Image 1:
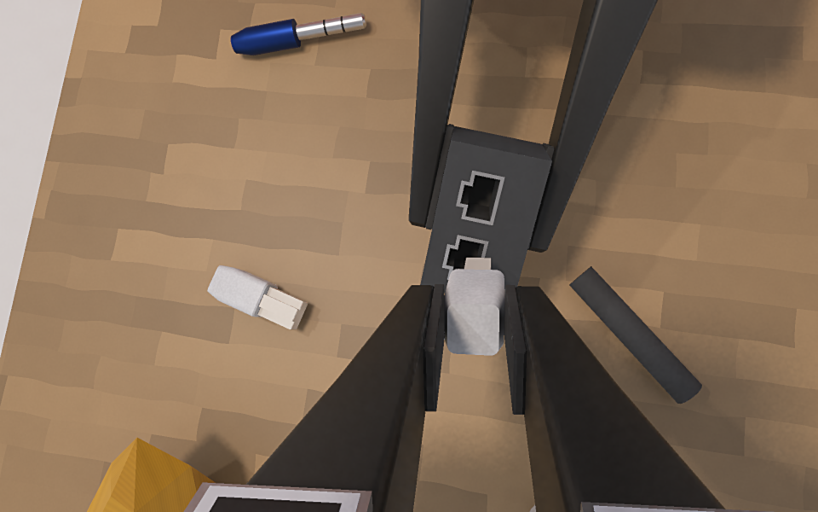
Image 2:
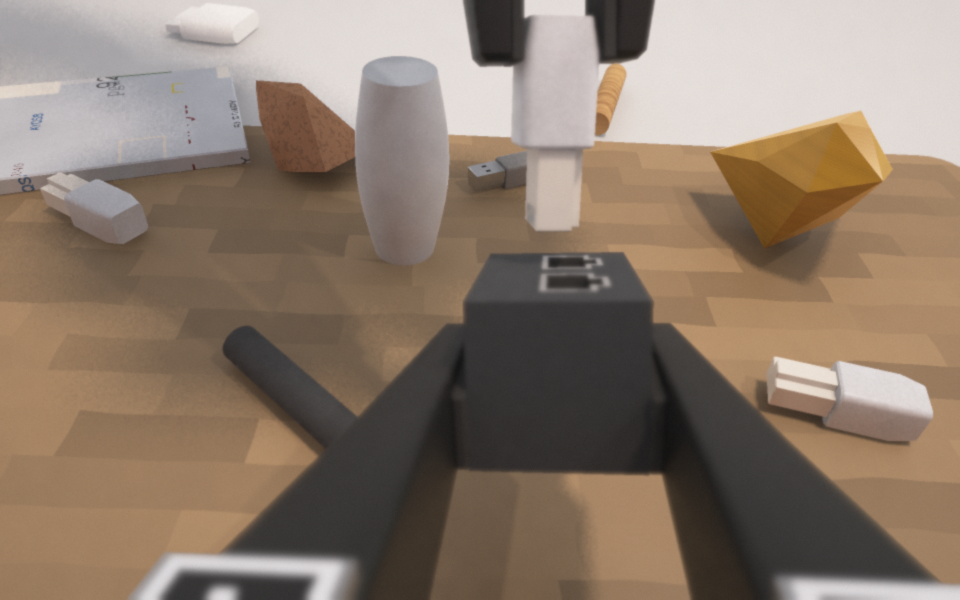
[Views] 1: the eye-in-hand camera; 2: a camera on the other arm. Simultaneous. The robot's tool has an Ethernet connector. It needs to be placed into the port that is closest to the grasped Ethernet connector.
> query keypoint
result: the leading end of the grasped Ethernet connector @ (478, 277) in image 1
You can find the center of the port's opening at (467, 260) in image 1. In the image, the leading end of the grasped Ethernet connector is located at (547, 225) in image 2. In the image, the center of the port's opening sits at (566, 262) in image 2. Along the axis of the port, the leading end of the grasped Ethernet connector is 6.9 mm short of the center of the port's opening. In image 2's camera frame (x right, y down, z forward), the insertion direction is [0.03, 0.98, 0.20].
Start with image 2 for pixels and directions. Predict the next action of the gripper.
Swing the Ethernet connector's rear end 3 degrees left and 5 degrees to the far side, pivoting on its tip. Twist it 12 degrees clockwise, as seen from its rear end. Shift the Ethernet connector 3.5 mm right and 1.6 mm to the near side. Then slide it straight in.
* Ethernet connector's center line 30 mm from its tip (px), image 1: (474, 317)
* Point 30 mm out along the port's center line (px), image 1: (465, 306)
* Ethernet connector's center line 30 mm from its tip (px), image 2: (554, 60)
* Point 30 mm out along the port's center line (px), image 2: (565, 99)
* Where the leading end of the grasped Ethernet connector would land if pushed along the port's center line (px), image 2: (547, 260)
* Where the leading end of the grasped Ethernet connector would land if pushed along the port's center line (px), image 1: (478, 268)
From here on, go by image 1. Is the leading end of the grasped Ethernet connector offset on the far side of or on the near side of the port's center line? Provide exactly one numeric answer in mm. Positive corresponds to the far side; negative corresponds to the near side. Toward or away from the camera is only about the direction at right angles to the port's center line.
+2.3
